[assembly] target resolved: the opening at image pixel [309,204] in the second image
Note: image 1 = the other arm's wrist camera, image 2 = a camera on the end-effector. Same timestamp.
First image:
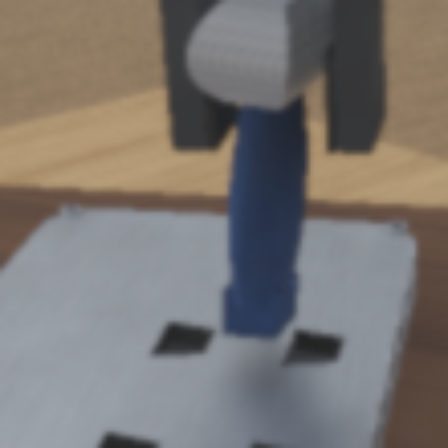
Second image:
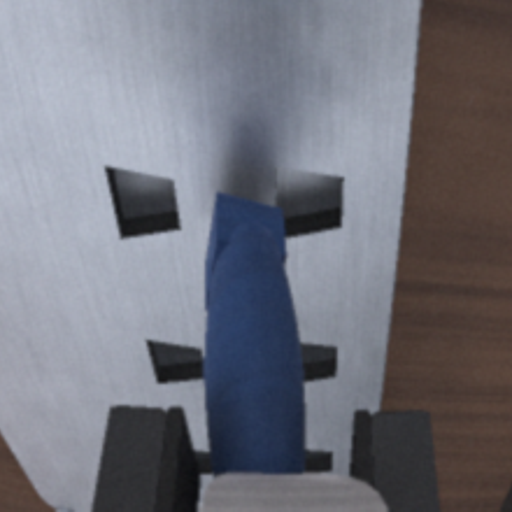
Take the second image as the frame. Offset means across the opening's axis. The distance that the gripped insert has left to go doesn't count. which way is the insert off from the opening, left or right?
left
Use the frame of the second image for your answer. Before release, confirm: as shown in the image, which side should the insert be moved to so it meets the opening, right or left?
Right
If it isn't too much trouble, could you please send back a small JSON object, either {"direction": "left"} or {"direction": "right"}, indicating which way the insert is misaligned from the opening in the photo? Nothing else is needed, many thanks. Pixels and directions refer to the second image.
{"direction": "left"}
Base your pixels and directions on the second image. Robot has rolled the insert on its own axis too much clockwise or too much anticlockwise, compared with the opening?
clockwise
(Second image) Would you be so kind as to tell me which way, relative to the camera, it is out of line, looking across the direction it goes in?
Away from the camera
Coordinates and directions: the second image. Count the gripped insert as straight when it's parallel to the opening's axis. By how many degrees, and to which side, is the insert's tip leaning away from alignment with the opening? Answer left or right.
4 degrees, left
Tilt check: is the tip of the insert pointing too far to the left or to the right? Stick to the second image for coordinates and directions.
left
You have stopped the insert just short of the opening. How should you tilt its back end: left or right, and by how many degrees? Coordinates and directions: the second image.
Left, 4°
